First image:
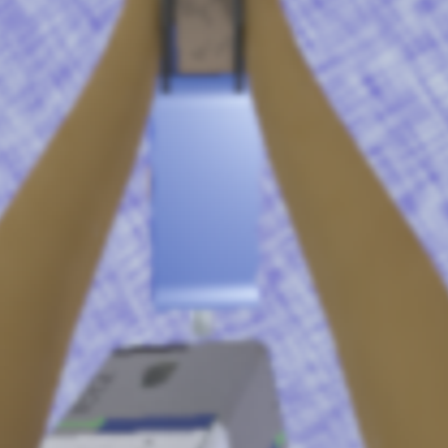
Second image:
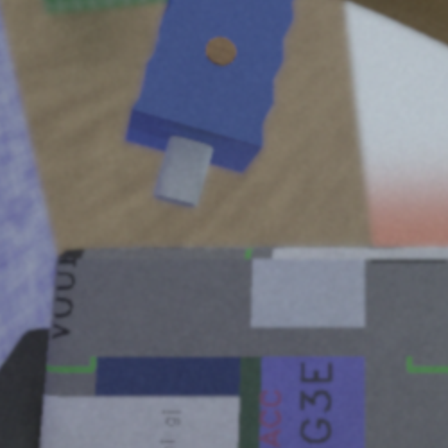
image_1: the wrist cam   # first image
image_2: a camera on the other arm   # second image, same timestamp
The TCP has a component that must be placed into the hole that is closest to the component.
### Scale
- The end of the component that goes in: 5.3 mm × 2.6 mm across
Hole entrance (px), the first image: (157, 372)
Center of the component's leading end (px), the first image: (202, 323)
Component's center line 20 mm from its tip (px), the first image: (202, 164)
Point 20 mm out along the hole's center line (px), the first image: (122, 201)
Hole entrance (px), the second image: (160, 247)
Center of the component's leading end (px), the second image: (174, 201)
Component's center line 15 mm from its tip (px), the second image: (207, 89)
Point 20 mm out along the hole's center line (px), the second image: (170, 65)
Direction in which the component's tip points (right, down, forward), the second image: [-0.16, 0.88, -0.44]
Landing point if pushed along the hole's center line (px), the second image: (172, 247)
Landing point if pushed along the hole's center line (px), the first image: (211, 368)

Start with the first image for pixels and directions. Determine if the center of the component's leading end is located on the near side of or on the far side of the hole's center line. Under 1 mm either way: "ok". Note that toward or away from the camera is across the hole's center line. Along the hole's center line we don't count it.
Near side

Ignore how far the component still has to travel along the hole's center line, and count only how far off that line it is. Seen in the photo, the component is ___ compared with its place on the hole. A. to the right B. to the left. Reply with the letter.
A

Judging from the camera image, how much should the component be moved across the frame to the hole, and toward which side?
6.1 mm toward the left

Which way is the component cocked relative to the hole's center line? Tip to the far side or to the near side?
Far side

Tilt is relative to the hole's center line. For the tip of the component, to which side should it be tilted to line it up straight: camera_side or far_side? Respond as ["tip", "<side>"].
["tip", "camera_side"]

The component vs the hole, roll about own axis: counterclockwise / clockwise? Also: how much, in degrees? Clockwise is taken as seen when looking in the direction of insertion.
20 deg counterclockwise

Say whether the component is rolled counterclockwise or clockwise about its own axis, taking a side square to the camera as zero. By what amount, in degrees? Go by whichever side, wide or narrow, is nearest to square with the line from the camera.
Unclear from this view: probably between 13 deg clockwise and 29 deg counterclockwise. I'd look again from closer, or from another side.

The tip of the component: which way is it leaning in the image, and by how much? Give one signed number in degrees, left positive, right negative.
10°
